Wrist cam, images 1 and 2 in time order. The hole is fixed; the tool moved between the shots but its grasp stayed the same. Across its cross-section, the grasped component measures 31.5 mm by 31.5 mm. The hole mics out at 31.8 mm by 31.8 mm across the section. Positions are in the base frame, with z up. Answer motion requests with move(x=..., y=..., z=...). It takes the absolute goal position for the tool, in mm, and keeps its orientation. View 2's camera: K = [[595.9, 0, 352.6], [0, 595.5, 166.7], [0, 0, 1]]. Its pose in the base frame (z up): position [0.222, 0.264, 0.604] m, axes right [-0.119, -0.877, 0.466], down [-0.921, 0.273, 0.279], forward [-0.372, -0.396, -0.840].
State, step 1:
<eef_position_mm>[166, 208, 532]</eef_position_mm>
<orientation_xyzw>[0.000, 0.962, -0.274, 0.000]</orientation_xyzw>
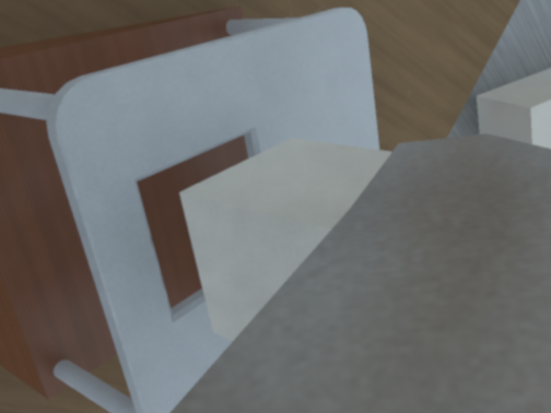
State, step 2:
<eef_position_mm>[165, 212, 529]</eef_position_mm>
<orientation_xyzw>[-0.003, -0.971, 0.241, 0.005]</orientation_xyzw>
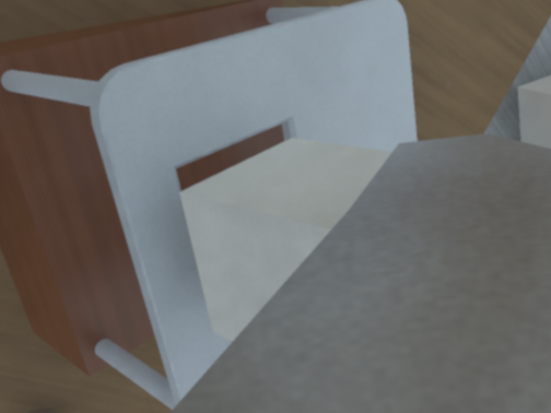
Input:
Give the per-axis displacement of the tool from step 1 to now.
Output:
[-1, 4, -3]
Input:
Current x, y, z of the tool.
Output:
[165, 212, 529]
